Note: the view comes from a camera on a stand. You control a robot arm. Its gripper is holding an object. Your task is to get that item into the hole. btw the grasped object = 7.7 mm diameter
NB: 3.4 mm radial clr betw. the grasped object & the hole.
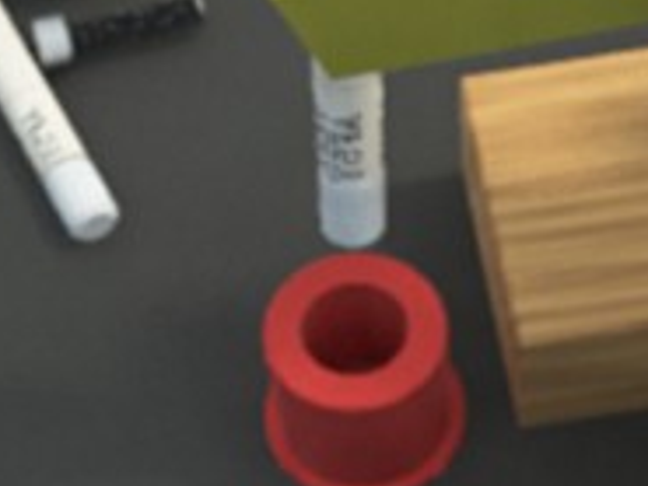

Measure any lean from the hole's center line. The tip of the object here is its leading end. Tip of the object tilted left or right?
Left

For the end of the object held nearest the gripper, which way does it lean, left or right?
right

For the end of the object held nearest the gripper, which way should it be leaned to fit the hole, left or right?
left

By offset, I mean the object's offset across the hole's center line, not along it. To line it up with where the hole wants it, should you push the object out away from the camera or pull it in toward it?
Pull in

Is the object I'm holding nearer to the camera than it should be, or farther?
It's farther than it should be.

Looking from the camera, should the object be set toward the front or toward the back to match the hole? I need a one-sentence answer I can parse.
It should be set toward the front.

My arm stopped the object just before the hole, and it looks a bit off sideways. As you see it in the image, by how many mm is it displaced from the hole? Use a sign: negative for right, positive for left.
-1.4 mm

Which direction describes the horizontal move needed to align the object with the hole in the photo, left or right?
Left

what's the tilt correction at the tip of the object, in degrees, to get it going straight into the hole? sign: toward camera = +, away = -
-9°
